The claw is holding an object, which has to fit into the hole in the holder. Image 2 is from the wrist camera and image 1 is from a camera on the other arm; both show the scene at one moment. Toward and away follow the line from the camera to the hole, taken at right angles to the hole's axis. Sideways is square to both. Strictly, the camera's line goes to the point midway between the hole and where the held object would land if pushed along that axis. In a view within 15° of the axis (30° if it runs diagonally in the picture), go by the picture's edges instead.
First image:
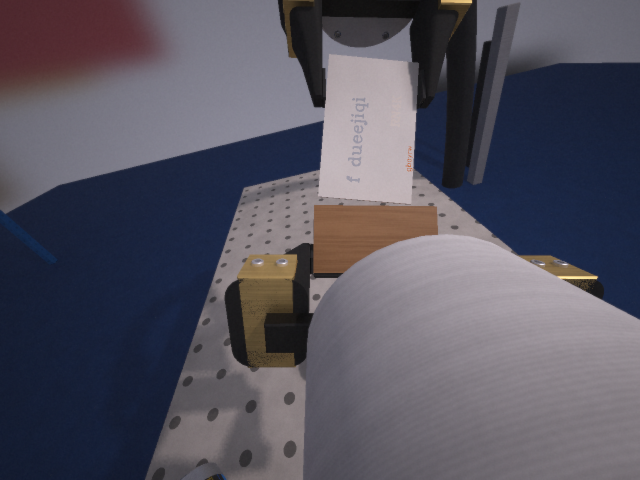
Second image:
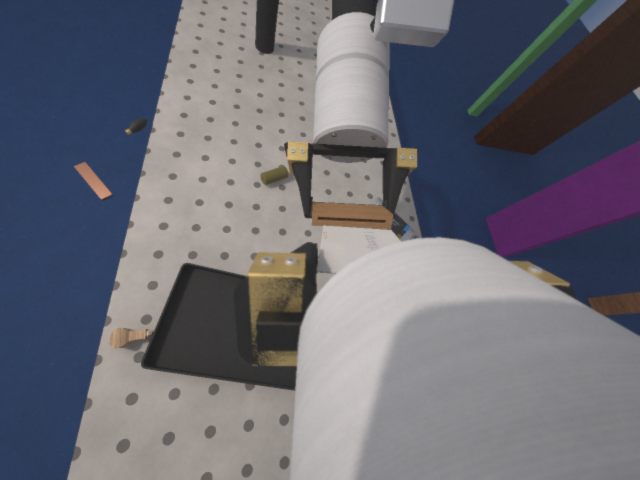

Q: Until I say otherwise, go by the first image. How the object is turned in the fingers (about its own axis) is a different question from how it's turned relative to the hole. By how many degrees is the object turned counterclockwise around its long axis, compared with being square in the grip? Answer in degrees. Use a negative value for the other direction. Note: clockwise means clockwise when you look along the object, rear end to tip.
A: -0.1
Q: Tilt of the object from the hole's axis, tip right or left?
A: Left
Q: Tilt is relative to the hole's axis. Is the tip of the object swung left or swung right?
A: It's swung left.
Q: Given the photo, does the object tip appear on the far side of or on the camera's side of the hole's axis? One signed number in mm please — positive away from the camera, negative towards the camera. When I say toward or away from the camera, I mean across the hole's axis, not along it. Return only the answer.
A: 4
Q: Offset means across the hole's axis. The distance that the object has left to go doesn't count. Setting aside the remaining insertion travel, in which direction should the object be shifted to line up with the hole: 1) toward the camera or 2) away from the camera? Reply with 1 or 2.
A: 1
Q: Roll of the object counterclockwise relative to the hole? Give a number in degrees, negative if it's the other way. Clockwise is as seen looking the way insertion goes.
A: 0.0
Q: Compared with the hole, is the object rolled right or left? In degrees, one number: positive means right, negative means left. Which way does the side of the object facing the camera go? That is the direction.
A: 0.0
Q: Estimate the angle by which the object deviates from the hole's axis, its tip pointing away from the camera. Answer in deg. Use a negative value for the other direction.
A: 1.3
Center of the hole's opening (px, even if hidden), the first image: x=372, y=208
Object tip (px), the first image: x=364, y=200
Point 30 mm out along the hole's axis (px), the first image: x=372, y=156
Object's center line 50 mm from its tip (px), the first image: x=370, y=117
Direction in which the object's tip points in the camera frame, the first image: [-0.08, 1.00, -0.06]
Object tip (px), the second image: x=357, y=228
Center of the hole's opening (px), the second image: x=352, y=220
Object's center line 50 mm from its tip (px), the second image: x=364, y=249
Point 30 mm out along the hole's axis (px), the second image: x=358, y=231
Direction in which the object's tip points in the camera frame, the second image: [0.05, -0.30, 0.95]
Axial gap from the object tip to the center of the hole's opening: 5 mm
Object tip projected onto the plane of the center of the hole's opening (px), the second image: x=355, y=226
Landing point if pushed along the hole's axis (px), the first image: x=364, y=210
